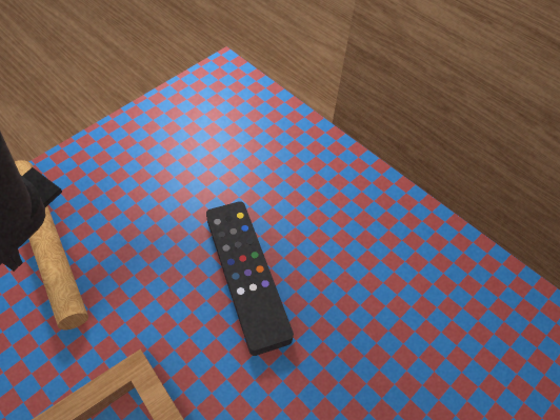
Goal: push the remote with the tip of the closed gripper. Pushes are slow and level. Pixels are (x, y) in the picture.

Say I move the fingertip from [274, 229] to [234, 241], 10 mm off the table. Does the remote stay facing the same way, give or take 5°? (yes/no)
no
